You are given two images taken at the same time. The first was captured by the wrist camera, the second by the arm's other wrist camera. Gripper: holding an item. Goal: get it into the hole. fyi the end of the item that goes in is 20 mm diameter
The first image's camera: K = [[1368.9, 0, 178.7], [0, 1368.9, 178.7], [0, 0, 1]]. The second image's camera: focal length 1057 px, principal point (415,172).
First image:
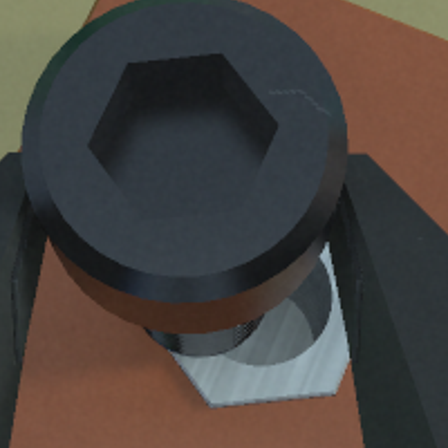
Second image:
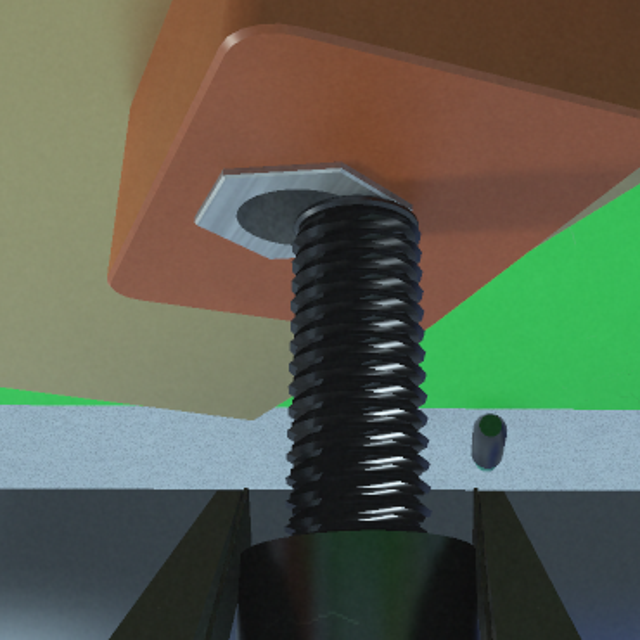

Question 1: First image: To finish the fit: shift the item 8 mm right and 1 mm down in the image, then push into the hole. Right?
Yes. It's already straight, so go ahead.
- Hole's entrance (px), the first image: (260,294)
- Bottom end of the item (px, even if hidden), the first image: (199,289)
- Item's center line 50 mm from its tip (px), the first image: (188,187)
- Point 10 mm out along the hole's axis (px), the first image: (263,276)
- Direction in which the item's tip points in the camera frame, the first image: [0.04, 0.29, 0.96]
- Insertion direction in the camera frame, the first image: [0.02, 0.32, 0.95]
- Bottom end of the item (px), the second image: (356,223)
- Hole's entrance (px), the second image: (302,219)
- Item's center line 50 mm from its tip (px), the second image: (358,560)
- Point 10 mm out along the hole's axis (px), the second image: (299,279)
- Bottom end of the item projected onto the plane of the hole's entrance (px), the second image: (356,220)
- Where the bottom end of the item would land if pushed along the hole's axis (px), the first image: (199,290)
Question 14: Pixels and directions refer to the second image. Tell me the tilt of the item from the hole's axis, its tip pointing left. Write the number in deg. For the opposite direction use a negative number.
1
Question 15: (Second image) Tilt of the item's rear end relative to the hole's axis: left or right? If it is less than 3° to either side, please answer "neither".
neither
